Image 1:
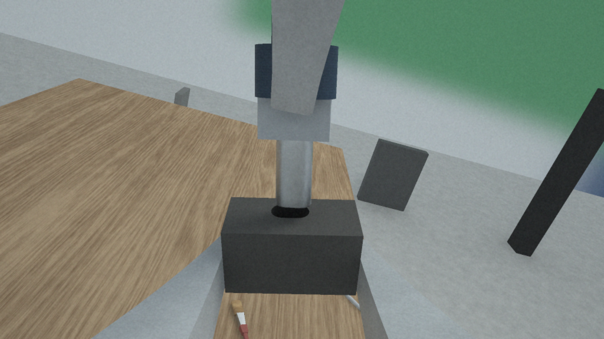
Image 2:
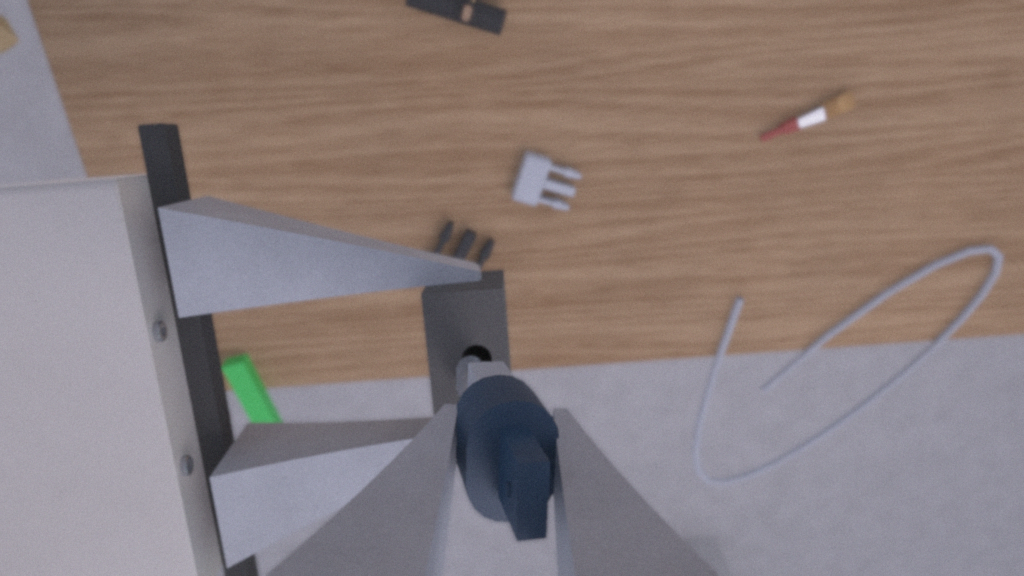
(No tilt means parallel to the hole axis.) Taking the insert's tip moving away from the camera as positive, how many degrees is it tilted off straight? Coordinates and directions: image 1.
-13°
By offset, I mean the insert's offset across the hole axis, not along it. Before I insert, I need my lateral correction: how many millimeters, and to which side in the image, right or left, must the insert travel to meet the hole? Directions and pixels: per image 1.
0.9 mm, left
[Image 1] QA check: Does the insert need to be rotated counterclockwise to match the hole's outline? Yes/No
Yes
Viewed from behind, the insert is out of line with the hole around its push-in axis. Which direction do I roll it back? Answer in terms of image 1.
Counterclockwise
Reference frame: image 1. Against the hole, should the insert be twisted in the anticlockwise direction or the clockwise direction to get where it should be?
anticlockwise
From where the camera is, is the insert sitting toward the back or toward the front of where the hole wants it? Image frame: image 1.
front
